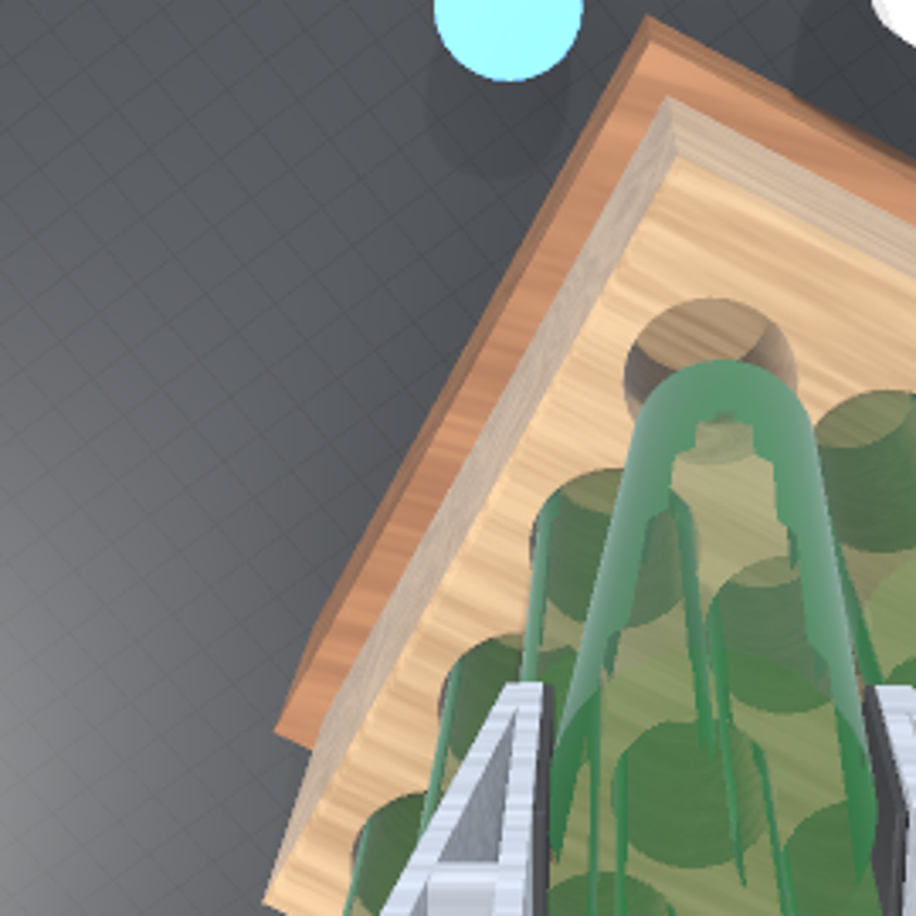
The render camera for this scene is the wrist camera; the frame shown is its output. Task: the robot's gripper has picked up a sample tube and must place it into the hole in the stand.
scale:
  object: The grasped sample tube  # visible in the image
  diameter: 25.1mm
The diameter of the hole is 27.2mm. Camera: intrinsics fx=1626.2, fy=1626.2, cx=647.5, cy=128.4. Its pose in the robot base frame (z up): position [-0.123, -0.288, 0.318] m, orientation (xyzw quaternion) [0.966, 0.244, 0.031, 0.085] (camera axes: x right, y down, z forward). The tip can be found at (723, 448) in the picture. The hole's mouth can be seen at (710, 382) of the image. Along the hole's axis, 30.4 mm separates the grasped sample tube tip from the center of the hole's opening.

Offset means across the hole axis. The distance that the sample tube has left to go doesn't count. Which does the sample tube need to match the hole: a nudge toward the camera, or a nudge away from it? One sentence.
It needs a nudge away from the camera.

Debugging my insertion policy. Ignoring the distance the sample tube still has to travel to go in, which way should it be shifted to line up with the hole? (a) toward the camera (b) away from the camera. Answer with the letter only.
b

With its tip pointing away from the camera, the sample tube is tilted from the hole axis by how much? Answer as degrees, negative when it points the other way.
+6

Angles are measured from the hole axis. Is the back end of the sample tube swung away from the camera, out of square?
No

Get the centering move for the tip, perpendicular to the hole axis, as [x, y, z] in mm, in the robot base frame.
[0.5, -1.0, 0.0]

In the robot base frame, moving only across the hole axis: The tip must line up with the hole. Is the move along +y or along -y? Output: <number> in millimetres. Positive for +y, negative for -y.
-1.0

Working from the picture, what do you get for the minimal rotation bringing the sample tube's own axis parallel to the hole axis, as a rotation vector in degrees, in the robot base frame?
[3, 7, 0]

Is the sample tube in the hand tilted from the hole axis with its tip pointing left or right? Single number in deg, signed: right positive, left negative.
+3

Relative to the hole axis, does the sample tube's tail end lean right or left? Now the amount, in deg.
3° left

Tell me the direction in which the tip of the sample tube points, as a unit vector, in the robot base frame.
[0.11, -0.05, -0.99]
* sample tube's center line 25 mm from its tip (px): (721, 505)
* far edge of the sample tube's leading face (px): (736, 528)
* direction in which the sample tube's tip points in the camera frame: [0.06, -0.08, 1.00]
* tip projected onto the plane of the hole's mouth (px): (710, 375)
